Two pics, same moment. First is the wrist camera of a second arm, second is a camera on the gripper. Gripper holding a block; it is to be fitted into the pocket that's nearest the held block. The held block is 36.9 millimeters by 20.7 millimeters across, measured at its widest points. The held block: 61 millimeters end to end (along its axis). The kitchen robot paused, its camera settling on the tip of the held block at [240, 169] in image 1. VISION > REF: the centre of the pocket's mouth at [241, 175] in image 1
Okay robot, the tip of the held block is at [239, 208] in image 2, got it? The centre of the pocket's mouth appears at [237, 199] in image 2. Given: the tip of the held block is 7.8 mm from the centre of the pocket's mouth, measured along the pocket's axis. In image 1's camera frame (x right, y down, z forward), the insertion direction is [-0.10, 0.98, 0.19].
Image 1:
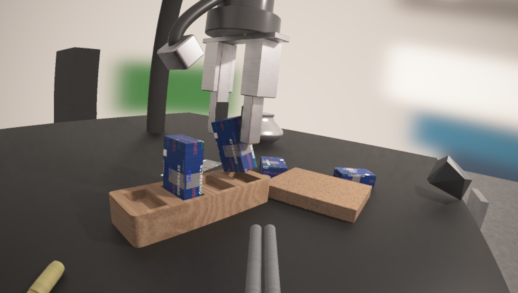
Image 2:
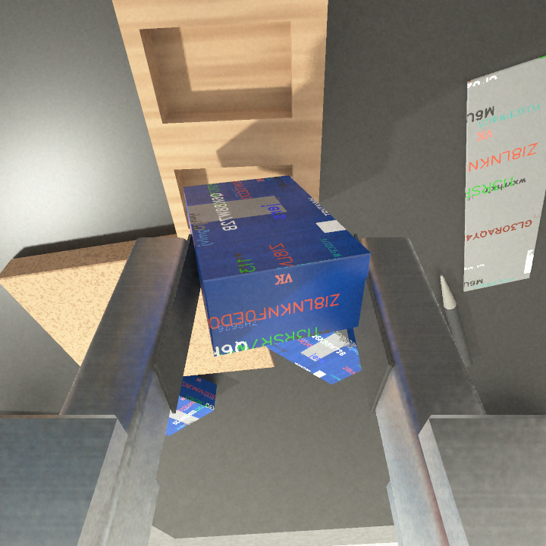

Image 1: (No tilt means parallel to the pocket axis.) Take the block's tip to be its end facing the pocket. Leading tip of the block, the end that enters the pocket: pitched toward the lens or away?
Toward the lens
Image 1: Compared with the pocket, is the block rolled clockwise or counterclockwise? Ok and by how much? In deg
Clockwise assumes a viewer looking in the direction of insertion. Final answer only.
Clockwise, 2.6°
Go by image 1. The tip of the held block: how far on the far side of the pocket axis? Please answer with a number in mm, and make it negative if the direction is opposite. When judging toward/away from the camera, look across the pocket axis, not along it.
1
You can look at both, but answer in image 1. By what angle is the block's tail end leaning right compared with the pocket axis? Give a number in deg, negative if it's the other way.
-19.1
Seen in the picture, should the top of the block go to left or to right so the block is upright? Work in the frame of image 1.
right
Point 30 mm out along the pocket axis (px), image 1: [243, 151]
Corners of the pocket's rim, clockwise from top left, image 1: [220, 172], [236, 169], [261, 178], [246, 183]
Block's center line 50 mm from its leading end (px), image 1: [229, 128]
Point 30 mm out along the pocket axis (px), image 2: [230, 249]
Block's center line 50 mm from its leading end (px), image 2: [277, 280]
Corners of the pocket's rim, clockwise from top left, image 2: [173, 169], [292, 164], [293, 225], [188, 229]
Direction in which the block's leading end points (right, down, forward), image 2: [-0.26, -0.50, 0.83]
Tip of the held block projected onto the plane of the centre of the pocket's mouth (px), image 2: [240, 197]
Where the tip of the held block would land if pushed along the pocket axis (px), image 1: [239, 175]
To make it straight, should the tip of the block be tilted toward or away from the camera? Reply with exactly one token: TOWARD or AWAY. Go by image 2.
TOWARD
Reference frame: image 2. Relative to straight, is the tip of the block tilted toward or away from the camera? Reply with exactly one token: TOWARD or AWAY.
AWAY
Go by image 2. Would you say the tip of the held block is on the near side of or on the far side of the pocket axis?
Near side
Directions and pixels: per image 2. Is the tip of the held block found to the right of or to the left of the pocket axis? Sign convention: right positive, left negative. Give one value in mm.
1
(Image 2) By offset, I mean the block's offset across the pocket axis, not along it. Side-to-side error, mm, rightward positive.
1 mm
